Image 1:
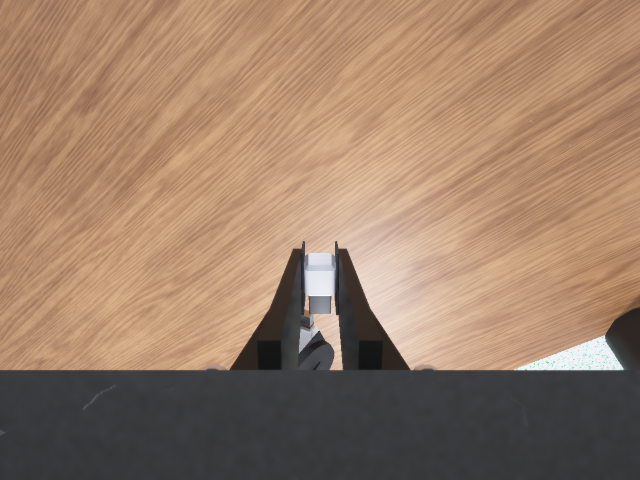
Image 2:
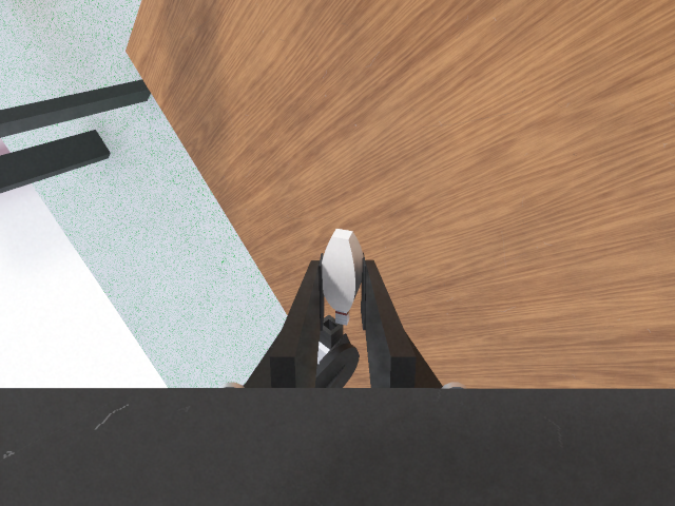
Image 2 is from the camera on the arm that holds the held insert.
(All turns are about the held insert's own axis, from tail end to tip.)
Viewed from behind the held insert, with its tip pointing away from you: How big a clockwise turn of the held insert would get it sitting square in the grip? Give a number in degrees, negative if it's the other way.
-18
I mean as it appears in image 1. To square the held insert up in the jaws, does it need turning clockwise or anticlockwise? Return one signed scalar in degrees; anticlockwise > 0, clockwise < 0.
-18
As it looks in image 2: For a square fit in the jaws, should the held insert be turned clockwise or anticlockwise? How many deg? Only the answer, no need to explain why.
Anticlockwise, 18°
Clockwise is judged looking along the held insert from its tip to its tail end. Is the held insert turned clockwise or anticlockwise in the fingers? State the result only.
Anticlockwise
